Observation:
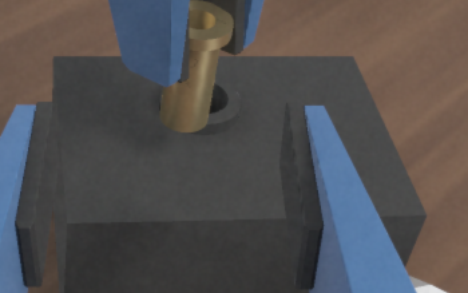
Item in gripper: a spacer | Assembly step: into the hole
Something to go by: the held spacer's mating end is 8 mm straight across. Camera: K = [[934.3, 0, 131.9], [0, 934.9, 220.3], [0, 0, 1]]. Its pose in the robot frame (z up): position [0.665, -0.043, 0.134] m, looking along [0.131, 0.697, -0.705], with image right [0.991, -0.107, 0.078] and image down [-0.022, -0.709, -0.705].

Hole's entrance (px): (201, 96)
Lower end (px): (183, 117)
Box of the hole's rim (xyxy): [173, 80, 228, 113]
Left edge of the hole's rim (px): (174, 92)
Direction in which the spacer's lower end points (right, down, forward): [-0.08, 0.71, 0.70]
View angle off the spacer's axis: 52°
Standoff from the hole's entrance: 6.0 mm
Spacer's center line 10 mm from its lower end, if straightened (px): (191, 67)
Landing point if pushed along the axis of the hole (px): (179, 144)

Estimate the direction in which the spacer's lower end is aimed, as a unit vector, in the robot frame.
[0.00, 0.00, -1.00]

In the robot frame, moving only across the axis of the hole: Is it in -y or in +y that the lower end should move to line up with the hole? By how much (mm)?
13.2 mm +y

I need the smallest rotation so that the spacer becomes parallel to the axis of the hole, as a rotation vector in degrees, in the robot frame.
[0, 0, 0]

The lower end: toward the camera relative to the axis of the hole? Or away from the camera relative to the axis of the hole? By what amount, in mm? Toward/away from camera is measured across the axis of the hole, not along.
14.2 mm toward

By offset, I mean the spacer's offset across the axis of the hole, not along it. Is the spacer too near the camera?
Yes

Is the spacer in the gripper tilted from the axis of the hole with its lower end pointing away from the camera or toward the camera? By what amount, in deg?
0°

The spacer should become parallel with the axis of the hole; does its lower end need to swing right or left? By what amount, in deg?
0°

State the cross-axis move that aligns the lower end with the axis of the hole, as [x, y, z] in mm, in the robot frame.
[5.9, 13.2, 0.0]
